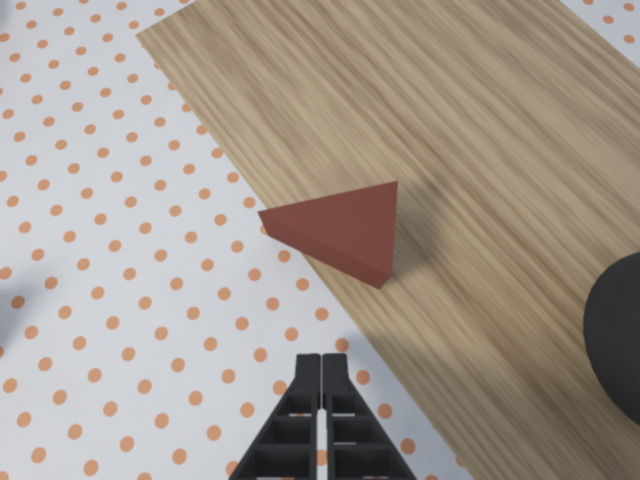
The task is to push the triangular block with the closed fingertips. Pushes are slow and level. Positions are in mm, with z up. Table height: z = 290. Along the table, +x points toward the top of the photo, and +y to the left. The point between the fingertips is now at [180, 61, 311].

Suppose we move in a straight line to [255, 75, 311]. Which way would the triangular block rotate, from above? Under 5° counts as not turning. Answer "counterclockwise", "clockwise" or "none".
clockwise

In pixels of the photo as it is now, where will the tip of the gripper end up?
[289, 182]

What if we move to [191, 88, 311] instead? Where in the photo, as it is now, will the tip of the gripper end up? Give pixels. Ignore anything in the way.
[253, 333]

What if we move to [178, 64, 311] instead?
[314, 367]

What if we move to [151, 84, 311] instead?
[258, 445]

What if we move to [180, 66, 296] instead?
[311, 361]

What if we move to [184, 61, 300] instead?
[321, 352]

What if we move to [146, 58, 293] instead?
[330, 450]
